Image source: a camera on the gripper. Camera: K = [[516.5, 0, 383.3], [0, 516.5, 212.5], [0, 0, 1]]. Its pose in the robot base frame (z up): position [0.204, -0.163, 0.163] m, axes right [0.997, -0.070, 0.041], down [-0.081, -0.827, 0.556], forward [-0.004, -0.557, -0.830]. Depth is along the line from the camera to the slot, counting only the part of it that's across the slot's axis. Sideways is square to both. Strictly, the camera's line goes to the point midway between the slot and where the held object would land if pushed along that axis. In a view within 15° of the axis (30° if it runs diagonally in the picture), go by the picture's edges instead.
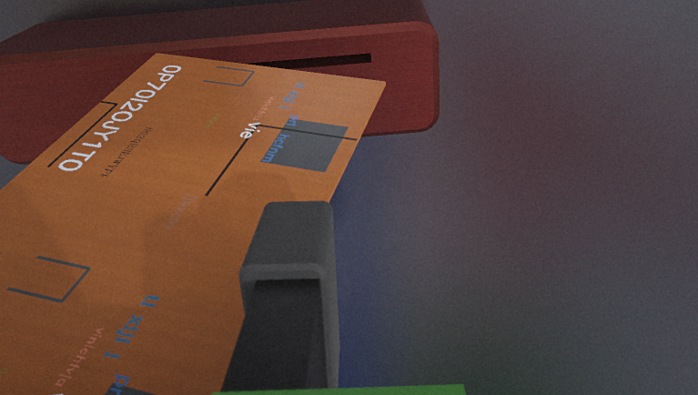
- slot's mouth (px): (259, 67)
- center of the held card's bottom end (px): (266, 67)
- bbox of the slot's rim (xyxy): [146, 53, 371, 80]
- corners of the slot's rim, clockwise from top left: (146, 71), (370, 53), (371, 62), (149, 80)
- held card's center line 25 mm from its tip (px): (211, 135)
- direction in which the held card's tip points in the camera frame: [0.26, -0.69, 0.67]
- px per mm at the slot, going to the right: 4.3
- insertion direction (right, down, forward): [-0.04, -0.56, 0.83]
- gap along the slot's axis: 1.5 cm
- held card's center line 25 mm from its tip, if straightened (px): (245, 113)
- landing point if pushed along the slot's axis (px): (275, 48)

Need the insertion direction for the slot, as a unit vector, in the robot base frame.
[0.00, 0.00, -1.00]

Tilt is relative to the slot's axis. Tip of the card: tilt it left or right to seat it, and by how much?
Left by 9°

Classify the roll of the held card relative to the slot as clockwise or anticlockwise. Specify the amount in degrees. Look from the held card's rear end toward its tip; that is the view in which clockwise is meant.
4° clockwise

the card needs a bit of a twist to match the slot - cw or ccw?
ccw

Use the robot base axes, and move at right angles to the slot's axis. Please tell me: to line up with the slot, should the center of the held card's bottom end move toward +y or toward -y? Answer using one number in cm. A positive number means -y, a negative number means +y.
0.4

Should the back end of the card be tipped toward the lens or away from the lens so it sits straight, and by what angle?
Toward the lens, 19°

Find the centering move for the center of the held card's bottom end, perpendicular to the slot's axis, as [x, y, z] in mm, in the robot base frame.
[-4.8, -4.2, 0.0]

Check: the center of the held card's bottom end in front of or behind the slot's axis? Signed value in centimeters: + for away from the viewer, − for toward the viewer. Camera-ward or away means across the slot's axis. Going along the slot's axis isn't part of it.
-0.6
